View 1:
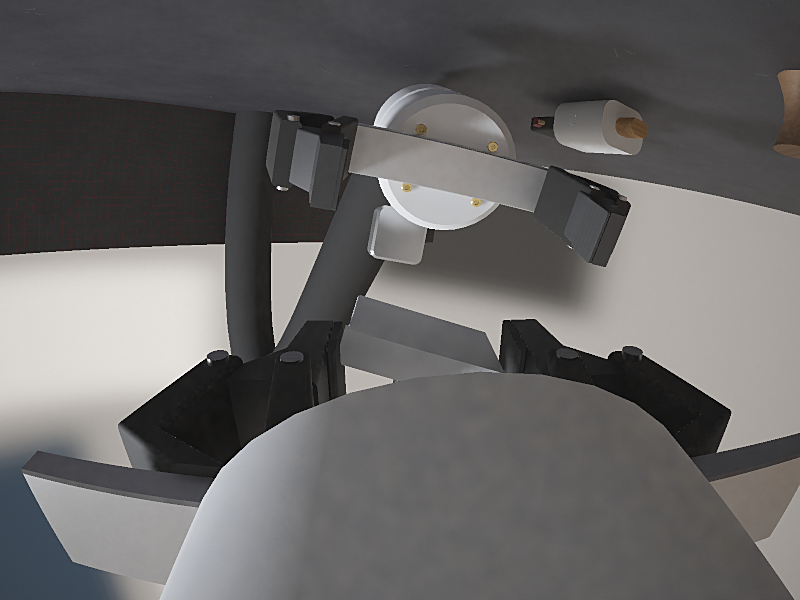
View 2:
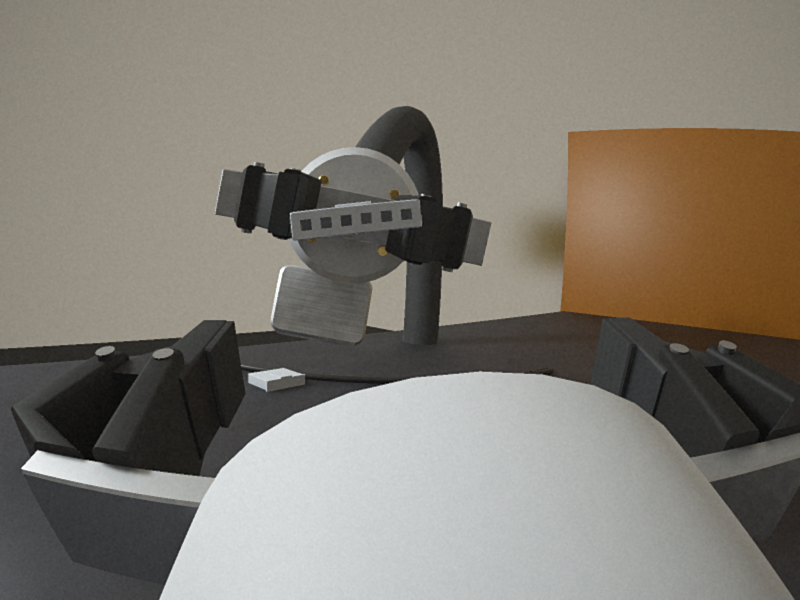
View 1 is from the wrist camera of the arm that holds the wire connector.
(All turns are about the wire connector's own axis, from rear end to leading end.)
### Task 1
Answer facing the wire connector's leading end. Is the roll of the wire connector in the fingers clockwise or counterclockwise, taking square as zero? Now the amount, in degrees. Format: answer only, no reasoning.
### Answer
17° counterclockwise
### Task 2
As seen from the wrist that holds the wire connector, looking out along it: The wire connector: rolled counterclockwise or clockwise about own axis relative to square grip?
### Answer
Clockwise
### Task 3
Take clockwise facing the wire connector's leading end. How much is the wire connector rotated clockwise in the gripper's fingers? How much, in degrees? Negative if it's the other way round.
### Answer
-17
